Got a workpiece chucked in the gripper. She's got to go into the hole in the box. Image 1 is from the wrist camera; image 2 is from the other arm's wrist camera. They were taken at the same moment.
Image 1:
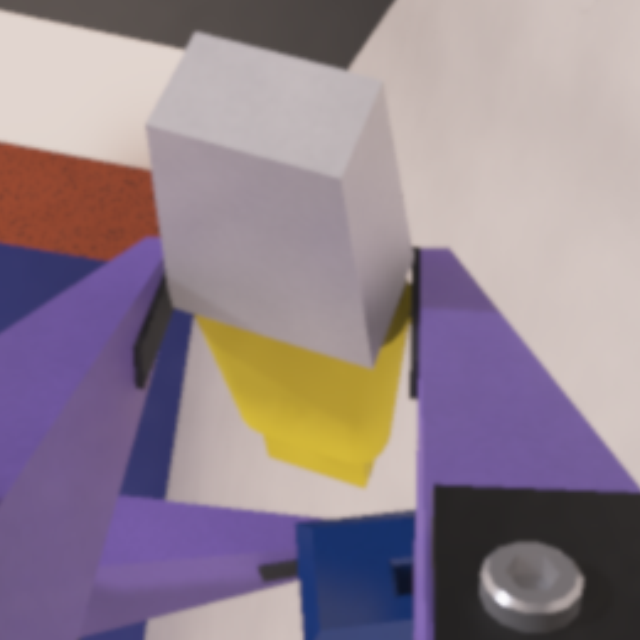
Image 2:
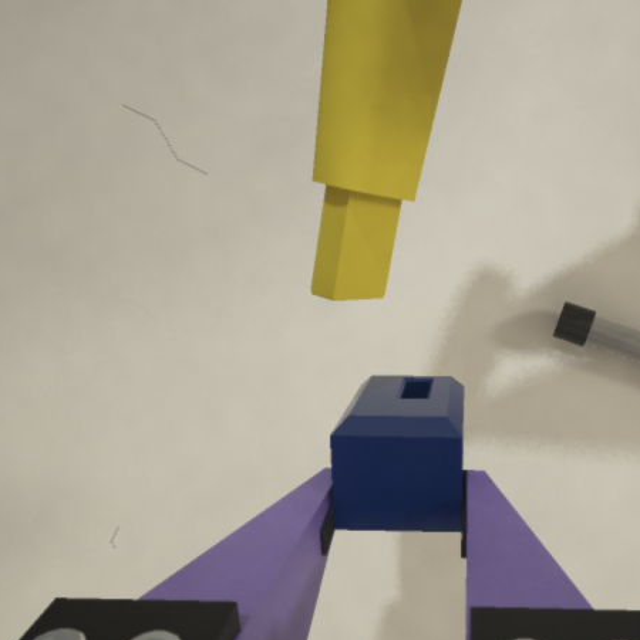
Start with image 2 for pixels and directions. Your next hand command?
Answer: Tilt the workpiece's rear end 11 degrees to the left and 2 degrees further from the camera, pivoting on its tip. Roll it 26 degrees anticlockwise, as seen from its rear end. Shift the workpiece 10.1 mm to the right and 13.6 mm further from the camera. Then guide it straight in.
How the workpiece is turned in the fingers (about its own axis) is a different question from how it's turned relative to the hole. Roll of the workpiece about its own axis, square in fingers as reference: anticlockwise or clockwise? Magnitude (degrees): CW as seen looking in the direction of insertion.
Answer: clockwise, 17 degrees
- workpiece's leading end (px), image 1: (322, 460)
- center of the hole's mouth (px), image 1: (446, 572)
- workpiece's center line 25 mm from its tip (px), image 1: (309, 378)
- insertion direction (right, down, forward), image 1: [0.04, 0.71, 0.71]
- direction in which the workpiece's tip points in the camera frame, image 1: [0.02, 0.55, 0.83]
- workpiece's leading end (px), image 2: (348, 296)
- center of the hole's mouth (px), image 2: (415, 387)
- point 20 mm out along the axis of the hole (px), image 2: (414, 268)
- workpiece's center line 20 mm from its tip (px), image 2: (372, 150)
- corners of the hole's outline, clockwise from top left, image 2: (406, 378), (430, 378), (426, 398), (399, 397)
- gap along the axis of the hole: 17.1 mm
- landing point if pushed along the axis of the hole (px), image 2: (352, 410)
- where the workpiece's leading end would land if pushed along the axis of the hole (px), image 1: (330, 527)
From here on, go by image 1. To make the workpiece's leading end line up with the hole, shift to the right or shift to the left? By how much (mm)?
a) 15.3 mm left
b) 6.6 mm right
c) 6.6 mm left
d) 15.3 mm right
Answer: d
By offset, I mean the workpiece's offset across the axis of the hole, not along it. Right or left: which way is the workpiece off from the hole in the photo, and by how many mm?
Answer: Left, 15.3 mm
